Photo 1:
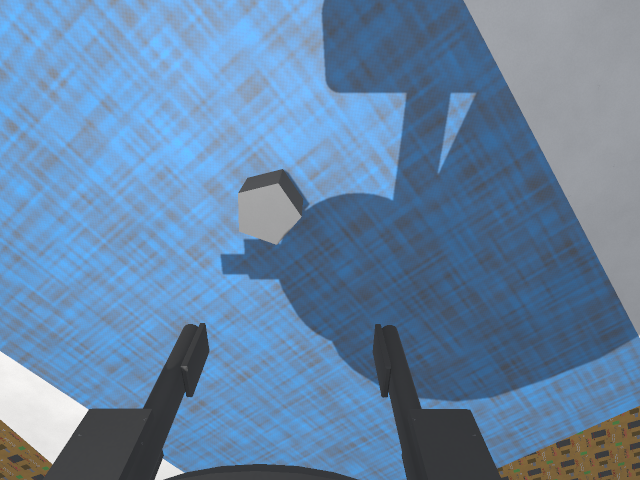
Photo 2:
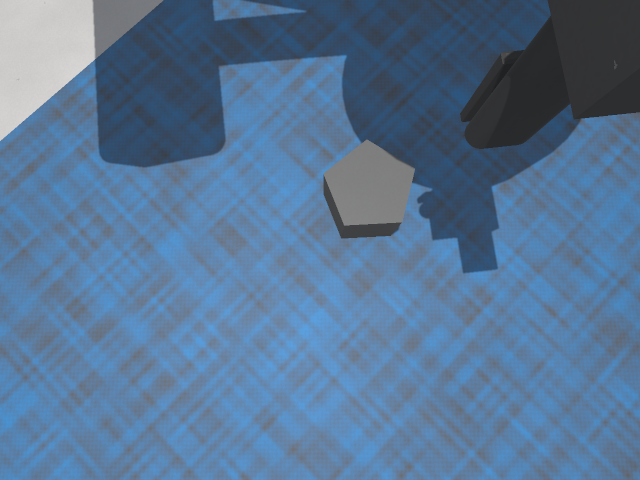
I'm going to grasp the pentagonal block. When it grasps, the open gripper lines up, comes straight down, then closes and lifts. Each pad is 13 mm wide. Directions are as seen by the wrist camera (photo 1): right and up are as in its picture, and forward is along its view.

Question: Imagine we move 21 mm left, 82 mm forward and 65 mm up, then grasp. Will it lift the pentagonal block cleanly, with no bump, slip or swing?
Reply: Yes

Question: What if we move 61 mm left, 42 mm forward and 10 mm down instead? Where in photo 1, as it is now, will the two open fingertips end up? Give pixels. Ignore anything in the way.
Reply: (108, 334) and (235, 335)

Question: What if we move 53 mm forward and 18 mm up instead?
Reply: (239, 275) and (358, 276)

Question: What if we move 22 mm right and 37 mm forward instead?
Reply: (278, 316) and (408, 317)

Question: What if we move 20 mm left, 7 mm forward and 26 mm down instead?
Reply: (161, 400) and (319, 400)

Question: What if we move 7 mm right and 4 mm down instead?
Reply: (225, 346) and (391, 347)

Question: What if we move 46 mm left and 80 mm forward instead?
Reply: (170, 300) and (275, 301)

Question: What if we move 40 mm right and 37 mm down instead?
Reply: (318, 437) and (483, 437)
